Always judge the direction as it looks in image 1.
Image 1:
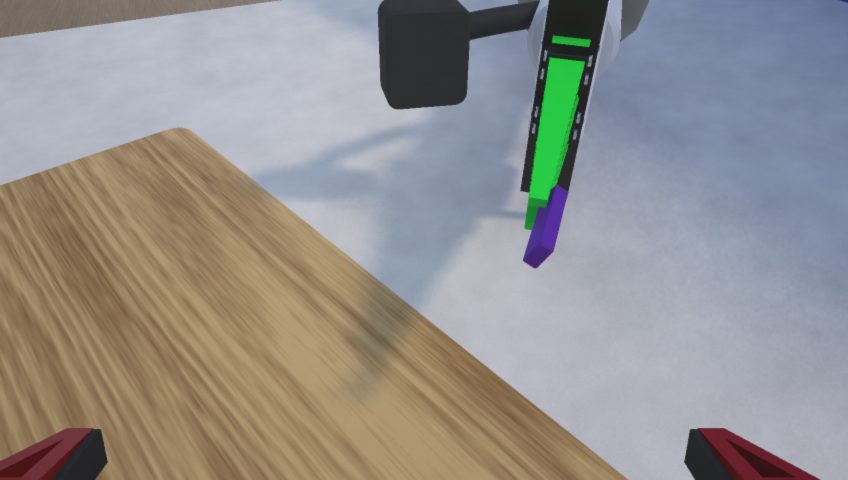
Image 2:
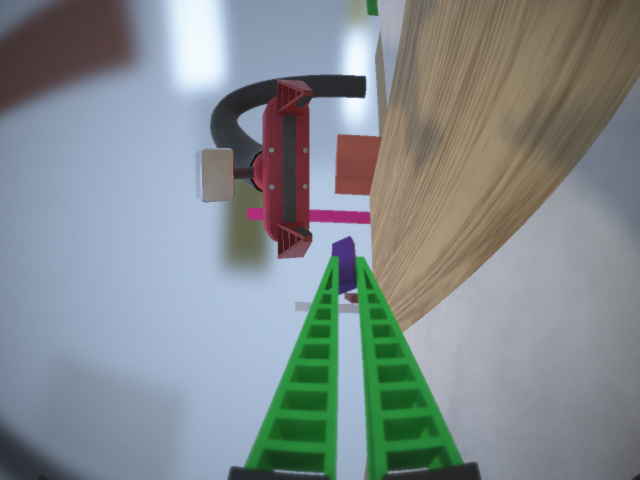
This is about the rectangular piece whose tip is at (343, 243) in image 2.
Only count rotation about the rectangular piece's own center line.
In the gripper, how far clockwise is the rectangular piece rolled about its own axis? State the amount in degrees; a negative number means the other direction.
+27
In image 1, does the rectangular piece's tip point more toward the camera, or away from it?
toward
